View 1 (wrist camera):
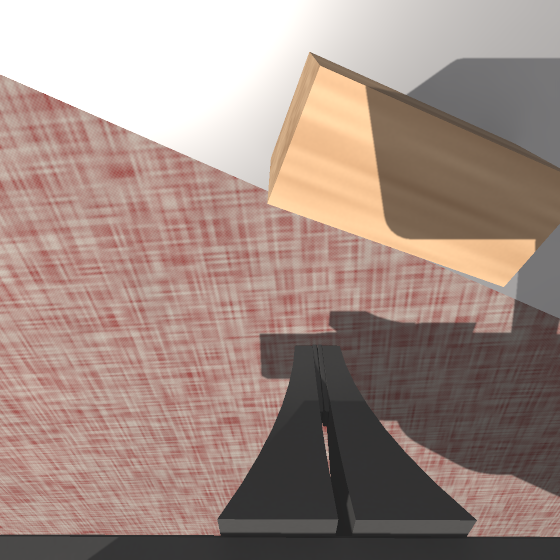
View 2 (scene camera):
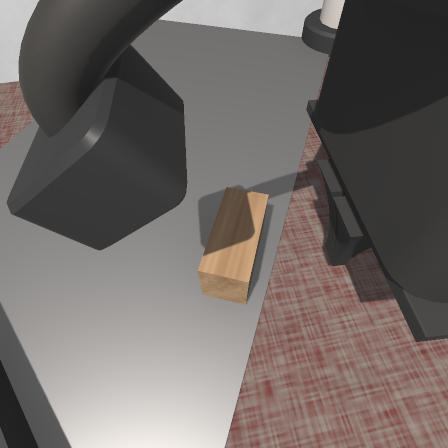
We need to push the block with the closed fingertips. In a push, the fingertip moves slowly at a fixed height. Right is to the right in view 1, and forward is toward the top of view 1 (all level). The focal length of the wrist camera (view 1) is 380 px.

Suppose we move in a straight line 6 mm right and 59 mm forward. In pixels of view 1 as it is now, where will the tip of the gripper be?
(361, 138)

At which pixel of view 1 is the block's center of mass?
(407, 169)

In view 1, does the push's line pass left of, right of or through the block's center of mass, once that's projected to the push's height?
Left of it

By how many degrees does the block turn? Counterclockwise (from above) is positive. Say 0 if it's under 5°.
-38
